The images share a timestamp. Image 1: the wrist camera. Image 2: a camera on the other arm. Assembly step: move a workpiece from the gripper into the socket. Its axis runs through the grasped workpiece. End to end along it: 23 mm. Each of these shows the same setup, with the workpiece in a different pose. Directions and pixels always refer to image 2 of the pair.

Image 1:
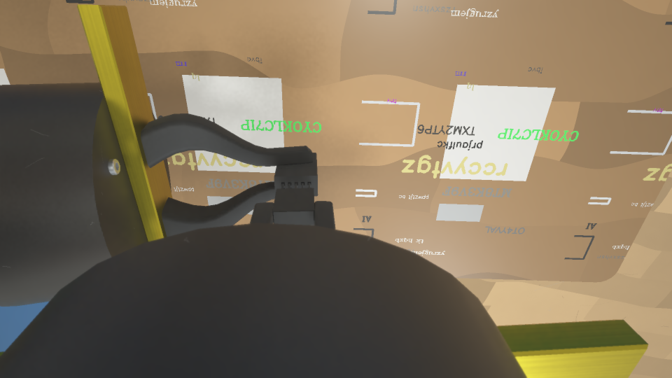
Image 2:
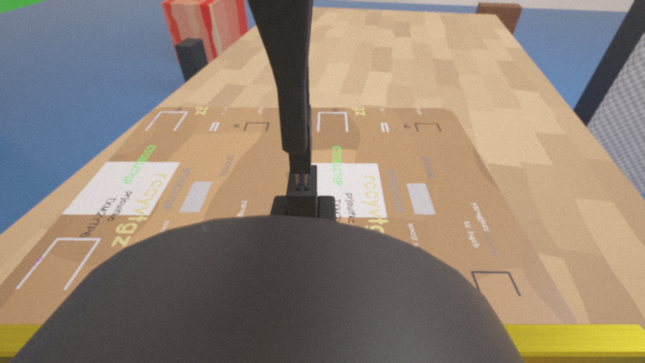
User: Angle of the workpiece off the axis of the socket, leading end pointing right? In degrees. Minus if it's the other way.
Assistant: 0
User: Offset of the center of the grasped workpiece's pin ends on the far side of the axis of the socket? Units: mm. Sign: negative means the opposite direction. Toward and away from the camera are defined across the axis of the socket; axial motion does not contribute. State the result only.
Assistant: 0.0
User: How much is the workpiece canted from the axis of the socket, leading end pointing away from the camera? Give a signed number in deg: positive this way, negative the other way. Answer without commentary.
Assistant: 0
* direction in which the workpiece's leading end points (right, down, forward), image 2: [0.00, 0.81, 0.58]

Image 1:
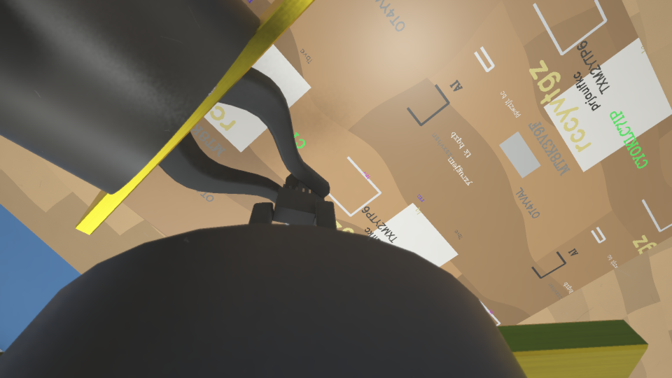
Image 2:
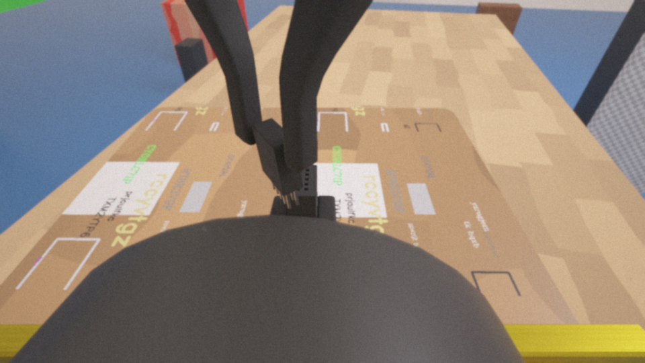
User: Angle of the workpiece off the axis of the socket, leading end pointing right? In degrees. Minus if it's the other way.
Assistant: +4
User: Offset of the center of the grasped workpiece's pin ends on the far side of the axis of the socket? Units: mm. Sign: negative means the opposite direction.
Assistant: -8.5
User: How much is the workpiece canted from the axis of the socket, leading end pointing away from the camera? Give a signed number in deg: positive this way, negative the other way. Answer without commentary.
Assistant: +3
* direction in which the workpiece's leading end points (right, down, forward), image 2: [0.07, 0.77, 0.63]
